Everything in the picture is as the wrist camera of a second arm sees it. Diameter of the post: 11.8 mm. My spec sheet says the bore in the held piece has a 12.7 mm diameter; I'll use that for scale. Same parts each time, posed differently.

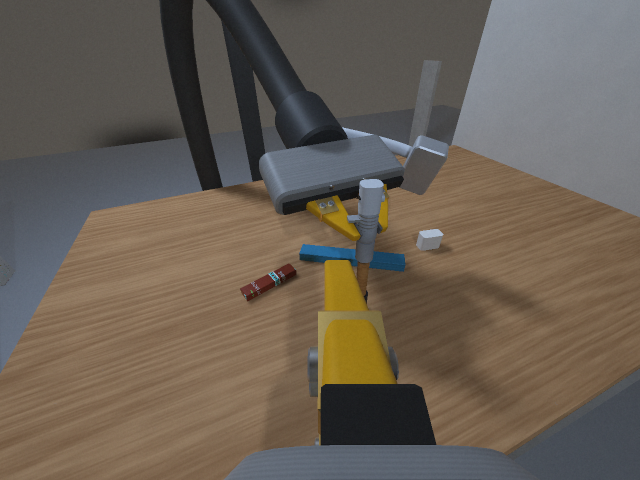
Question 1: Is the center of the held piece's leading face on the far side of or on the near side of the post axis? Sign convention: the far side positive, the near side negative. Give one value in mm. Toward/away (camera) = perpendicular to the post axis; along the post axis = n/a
0
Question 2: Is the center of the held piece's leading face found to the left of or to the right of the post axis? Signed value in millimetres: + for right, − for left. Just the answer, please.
0
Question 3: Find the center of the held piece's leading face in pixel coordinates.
(363, 257)
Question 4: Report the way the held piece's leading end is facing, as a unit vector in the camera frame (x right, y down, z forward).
[0.03, 0.79, 0.61]

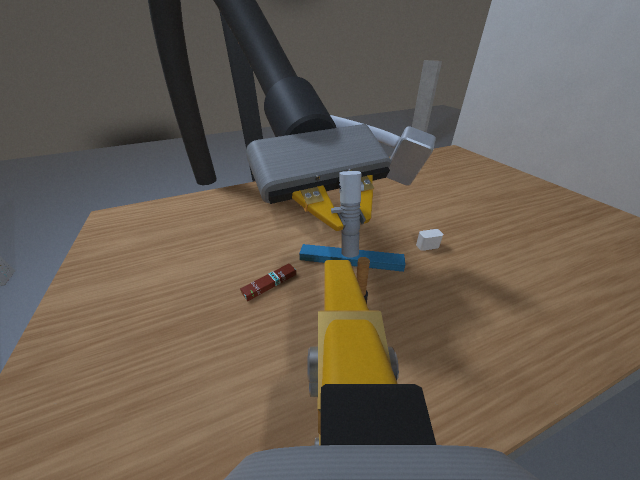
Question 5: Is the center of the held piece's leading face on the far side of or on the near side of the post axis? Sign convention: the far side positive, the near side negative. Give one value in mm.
2
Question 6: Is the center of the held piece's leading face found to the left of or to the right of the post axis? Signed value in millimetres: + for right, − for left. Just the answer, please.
-14
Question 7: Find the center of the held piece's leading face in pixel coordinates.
(350, 253)
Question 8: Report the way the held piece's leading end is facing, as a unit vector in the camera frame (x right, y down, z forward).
[0.05, 0.90, 0.42]

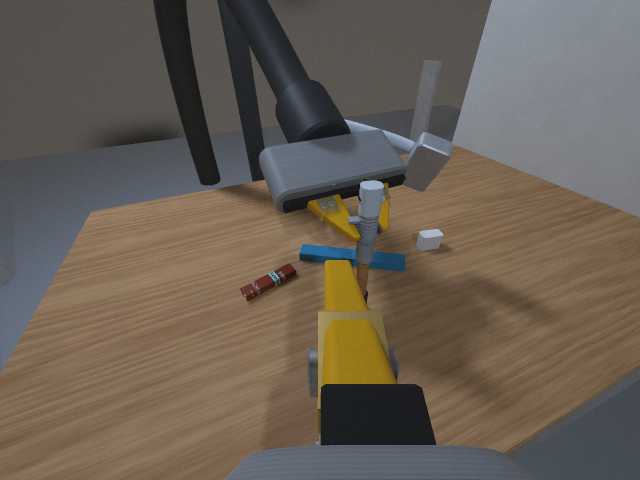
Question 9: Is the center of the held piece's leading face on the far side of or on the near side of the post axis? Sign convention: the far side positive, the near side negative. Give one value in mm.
0
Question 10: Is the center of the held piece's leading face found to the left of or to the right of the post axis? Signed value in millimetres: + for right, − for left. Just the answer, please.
0
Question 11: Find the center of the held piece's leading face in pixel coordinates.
(364, 258)
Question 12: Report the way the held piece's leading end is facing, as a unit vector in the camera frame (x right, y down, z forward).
[0.02, 0.79, 0.61]

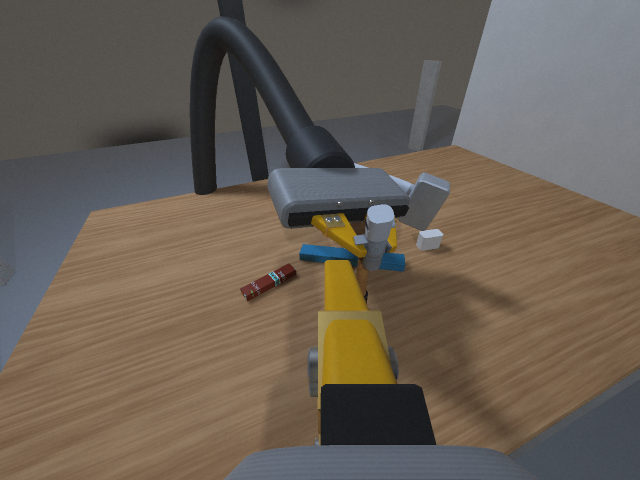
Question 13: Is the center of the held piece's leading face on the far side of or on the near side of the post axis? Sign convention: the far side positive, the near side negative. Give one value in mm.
-5
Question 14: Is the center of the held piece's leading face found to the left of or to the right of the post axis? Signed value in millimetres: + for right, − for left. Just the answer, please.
8
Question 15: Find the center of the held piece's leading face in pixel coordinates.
(371, 262)
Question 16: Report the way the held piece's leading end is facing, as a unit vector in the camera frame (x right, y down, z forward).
[0.08, 0.52, 0.85]

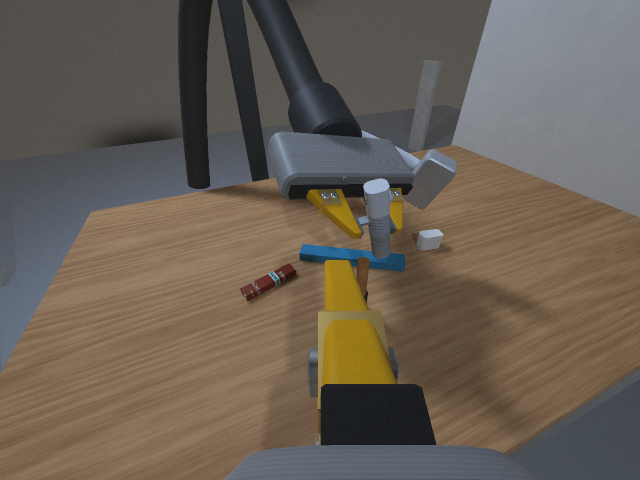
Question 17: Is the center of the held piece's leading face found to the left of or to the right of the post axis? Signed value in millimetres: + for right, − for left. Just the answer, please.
15
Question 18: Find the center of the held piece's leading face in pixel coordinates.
(381, 251)
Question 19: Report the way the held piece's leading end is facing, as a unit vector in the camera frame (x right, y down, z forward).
[0.22, 0.65, 0.73]

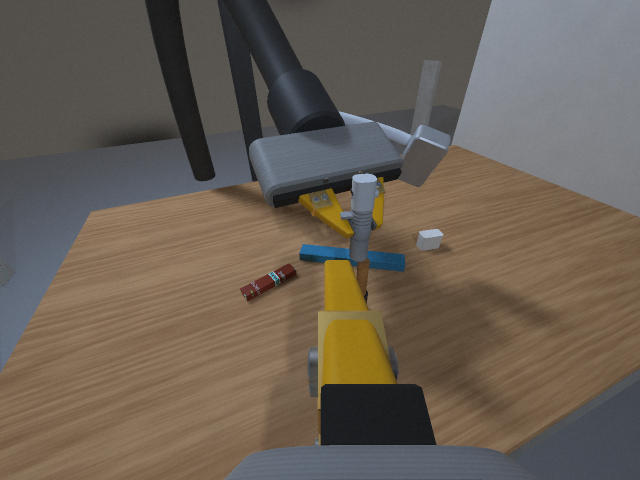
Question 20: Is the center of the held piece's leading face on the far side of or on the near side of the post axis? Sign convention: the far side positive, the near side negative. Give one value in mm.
-7
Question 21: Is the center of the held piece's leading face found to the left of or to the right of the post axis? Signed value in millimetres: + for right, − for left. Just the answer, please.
-6
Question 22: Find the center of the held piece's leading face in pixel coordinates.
(358, 255)
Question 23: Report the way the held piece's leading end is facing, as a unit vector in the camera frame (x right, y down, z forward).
[0.03, 0.79, 0.61]

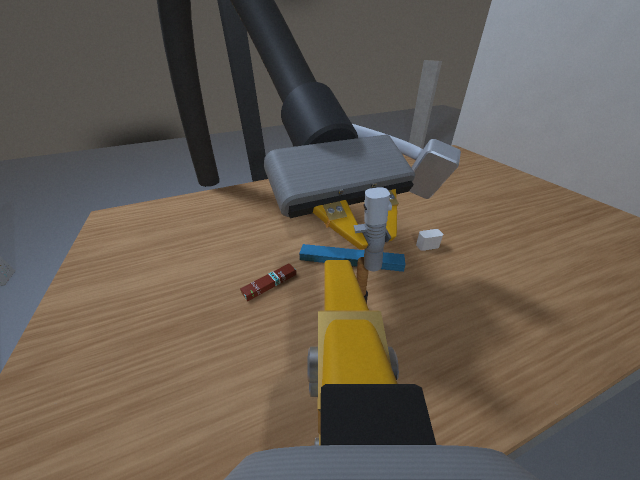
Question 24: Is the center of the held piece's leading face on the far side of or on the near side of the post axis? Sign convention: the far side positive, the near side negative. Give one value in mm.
-7
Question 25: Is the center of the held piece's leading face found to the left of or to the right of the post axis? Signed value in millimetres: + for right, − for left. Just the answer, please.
9
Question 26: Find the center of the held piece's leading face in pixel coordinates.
(372, 265)
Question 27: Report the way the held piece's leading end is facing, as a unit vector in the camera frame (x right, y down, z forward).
[0.08, 0.77, 0.63]

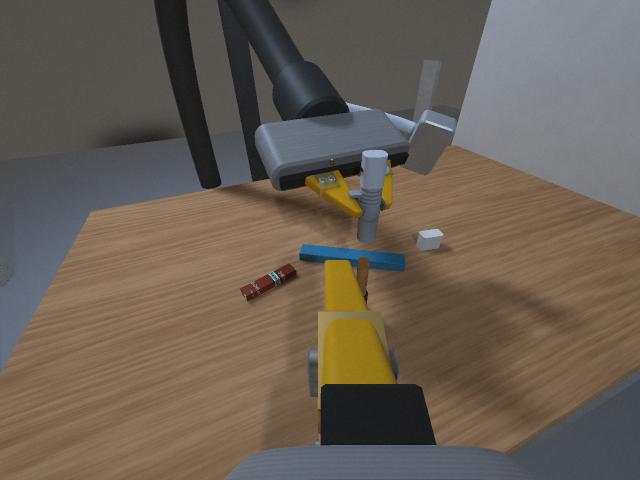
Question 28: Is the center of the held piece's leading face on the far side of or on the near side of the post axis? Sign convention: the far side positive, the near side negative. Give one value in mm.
0
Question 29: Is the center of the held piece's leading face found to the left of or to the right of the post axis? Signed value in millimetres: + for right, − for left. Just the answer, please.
0
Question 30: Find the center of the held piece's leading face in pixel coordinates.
(366, 237)
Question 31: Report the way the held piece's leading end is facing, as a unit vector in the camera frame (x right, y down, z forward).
[0.02, 0.79, 0.61]
